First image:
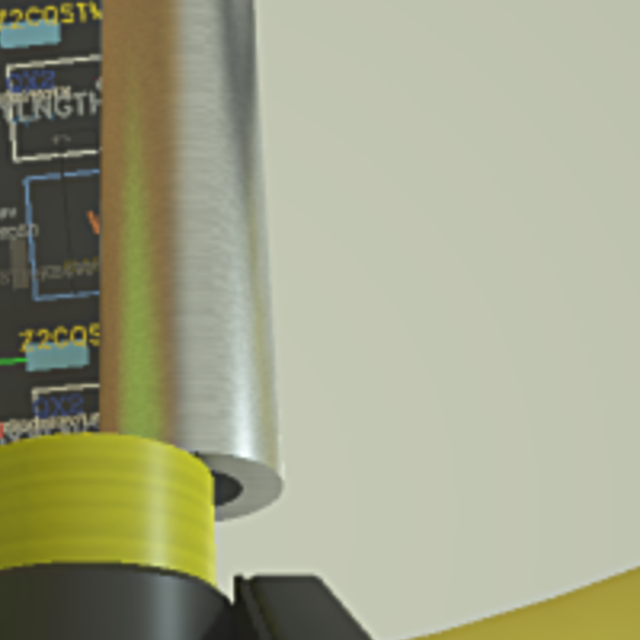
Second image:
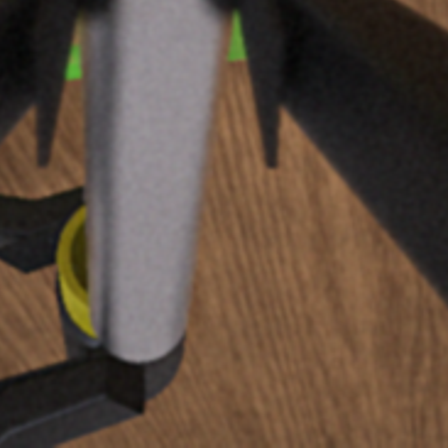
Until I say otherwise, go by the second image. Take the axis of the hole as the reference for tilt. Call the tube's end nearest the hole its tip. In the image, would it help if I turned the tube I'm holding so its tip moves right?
Yes
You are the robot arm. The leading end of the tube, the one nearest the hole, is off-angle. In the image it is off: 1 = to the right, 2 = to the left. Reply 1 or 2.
2
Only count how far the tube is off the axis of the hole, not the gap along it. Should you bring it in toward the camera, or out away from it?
Out away from it
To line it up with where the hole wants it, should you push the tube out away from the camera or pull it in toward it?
Push out
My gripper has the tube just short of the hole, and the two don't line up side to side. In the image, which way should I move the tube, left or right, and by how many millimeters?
Left, 3.2 mm
